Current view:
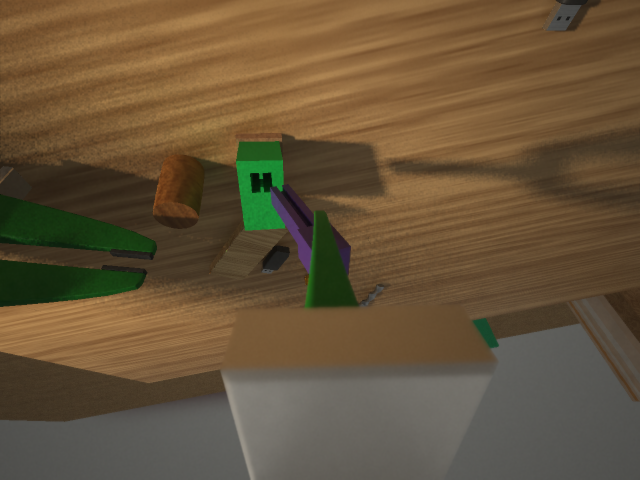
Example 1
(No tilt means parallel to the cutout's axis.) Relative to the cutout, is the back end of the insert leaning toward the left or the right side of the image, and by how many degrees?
Toward the right side, 14 degrees
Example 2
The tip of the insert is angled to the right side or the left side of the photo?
It is angled to the left side.
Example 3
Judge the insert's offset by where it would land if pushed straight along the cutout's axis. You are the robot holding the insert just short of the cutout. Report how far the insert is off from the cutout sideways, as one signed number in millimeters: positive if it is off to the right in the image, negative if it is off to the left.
+9.8 mm
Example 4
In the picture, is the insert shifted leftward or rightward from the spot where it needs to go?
It's shifted rightward.
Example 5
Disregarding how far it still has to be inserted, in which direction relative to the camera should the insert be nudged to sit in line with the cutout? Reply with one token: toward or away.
toward
